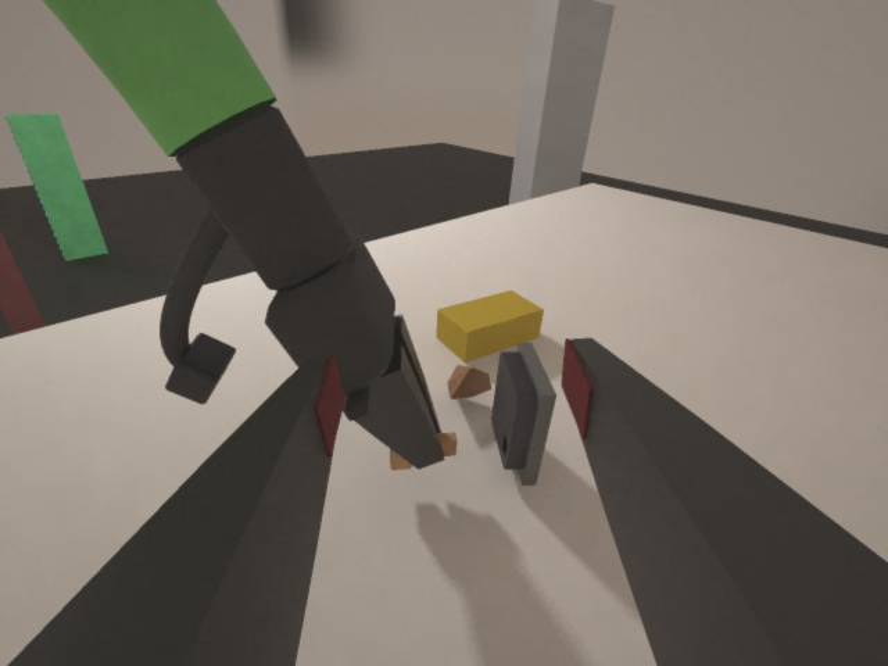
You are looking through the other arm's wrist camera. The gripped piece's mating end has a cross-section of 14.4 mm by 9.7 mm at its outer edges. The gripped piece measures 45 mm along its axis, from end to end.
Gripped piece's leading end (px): [455, 443]
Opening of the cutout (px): [504, 445]
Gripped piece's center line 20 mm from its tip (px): [426, 445]
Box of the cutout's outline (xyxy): [502, 432, 507, 458]
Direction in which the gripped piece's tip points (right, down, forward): [0.99, -0.04, 0.13]
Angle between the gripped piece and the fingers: 65°
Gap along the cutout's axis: 35.1 mm
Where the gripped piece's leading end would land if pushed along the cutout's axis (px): [505, 442]
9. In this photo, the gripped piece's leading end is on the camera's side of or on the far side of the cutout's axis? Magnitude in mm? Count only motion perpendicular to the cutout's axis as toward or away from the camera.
Can't tell exactly from this view: probably between 11.0 mm to the camera's side and 7.0 mm to the far side. I'd look again from closer, or from another side.
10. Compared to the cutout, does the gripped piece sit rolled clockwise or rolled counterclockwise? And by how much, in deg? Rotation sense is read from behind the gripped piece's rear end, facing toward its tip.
Unclear from this view: probably between 17° clockwise and 14° counterclockwise. I'd look again from closer, or from another side.
